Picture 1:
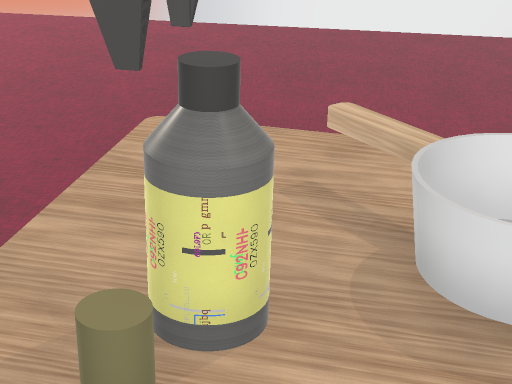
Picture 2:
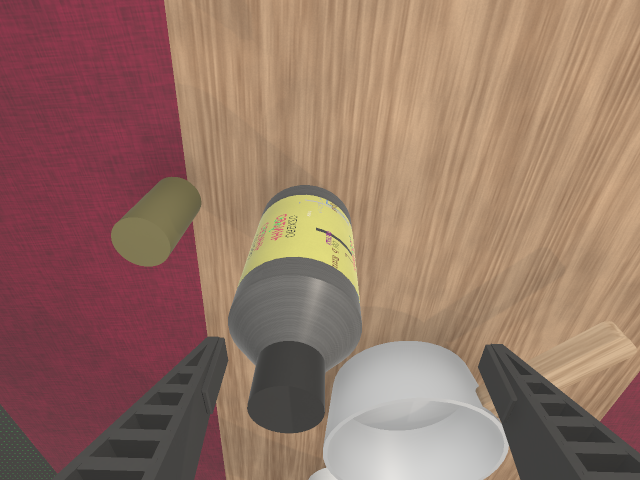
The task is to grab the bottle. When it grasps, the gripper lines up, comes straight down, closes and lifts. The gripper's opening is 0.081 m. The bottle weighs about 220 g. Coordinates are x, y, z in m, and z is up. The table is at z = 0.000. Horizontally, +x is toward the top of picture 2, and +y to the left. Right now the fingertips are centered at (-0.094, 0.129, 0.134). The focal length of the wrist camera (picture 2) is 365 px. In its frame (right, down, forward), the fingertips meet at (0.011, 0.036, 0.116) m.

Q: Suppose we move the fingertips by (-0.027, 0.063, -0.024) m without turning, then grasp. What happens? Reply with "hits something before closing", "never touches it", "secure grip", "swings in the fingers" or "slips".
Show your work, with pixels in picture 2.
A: Open fingertips: (100, 347) and (293, 352)
Their height above the table: 0.110 m
Way in: a finger hits the bottle at (290, 397).
Answer: hits something before closing

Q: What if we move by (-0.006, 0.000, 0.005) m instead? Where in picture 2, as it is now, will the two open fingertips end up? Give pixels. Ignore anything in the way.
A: (225, 373) and (482, 380)
